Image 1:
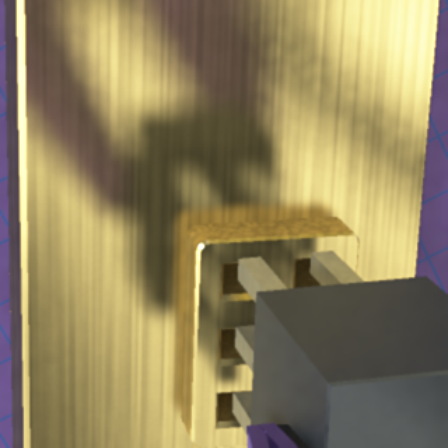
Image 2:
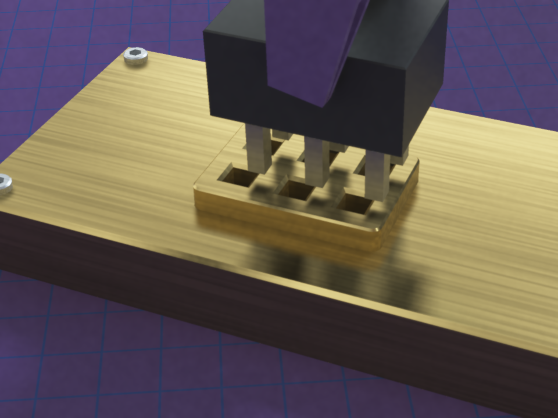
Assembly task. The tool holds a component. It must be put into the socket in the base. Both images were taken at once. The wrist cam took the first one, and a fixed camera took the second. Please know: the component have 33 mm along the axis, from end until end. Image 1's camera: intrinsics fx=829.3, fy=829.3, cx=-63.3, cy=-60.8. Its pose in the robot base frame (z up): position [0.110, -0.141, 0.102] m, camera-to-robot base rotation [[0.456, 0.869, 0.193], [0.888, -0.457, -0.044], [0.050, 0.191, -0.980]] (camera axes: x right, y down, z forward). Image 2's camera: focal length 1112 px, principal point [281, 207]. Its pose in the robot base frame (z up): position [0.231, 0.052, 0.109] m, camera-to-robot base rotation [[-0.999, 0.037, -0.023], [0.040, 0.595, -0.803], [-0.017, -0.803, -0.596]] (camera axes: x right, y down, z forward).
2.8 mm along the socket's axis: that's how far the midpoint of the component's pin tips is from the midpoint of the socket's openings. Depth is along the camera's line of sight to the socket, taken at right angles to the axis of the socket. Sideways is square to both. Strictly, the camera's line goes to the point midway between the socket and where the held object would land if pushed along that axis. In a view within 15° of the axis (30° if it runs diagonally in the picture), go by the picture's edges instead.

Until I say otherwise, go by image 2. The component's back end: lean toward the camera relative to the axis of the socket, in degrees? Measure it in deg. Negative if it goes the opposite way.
2.7

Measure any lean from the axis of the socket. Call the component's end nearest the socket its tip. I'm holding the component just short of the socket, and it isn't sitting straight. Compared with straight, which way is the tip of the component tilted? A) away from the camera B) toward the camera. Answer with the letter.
A

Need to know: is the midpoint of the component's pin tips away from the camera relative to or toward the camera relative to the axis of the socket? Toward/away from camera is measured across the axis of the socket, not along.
Toward

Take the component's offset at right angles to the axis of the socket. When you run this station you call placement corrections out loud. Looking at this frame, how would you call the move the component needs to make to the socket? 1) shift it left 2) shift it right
1

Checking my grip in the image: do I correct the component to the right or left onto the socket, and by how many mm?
Left, 4 mm

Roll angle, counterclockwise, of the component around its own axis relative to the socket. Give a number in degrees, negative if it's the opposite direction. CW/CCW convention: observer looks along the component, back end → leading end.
0.0

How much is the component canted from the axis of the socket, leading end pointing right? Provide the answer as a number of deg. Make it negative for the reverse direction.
0.8

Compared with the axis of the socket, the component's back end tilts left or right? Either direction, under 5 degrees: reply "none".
none
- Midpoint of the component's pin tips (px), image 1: [282, 332]
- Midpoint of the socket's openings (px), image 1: [274, 344]
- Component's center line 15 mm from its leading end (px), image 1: [334, 400]
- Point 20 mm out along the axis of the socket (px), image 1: [337, 438]
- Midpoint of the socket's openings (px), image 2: [307, 171]
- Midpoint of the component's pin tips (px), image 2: [328, 163]
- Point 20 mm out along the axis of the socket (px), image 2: [307, 83]
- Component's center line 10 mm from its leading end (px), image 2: [328, 121]
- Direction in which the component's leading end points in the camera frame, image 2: [0.03, 0.77, 0.63]
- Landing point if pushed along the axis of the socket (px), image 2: [328, 175]
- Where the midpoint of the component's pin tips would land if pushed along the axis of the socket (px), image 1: [274, 321]
